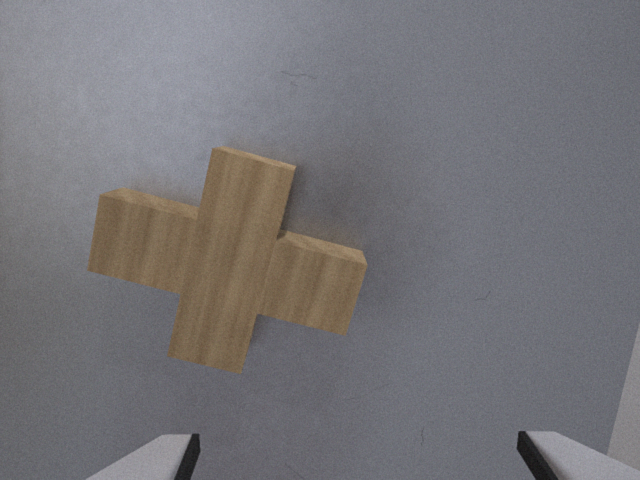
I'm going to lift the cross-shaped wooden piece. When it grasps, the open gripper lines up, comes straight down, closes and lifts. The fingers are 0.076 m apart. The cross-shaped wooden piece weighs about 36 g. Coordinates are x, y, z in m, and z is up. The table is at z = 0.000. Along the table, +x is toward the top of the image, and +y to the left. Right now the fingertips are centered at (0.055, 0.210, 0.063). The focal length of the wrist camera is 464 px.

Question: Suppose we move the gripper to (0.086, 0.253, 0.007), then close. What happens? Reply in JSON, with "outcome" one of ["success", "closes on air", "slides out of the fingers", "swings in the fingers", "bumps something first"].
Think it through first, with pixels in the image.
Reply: Open fingertips: (107, 255) and (330, 254)
Their height above the table: 0.007 m
Way in: a finger hits the cross-shaped wooden piece at (335, 257).
Answer: {"outcome": "bumps something first"}
